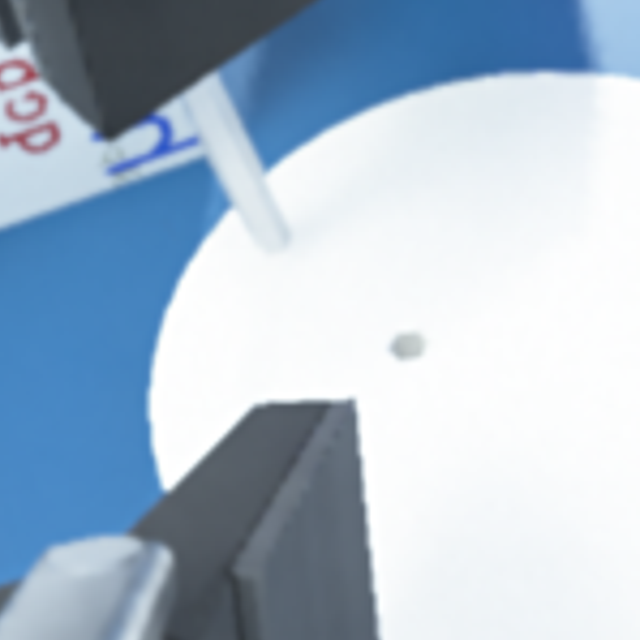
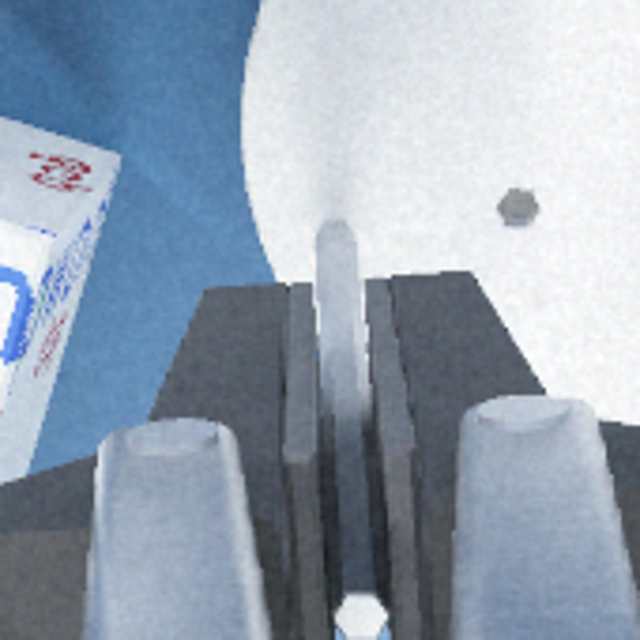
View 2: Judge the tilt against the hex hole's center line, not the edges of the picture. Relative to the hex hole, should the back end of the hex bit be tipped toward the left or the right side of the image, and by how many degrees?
Toward the left side, 4.1 degrees

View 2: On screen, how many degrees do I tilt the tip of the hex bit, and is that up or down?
6.9°, down

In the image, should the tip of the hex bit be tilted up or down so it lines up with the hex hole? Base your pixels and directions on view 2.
down

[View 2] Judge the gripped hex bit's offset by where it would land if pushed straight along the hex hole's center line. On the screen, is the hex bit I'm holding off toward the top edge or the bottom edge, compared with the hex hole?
bottom

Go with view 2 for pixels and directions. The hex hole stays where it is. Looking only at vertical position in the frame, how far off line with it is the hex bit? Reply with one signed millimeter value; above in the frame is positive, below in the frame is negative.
-2.2 mm

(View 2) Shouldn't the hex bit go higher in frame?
Yes

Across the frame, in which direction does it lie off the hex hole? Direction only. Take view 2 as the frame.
left

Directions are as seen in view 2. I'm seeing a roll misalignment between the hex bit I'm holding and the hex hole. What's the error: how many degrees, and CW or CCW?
8.3° CCW
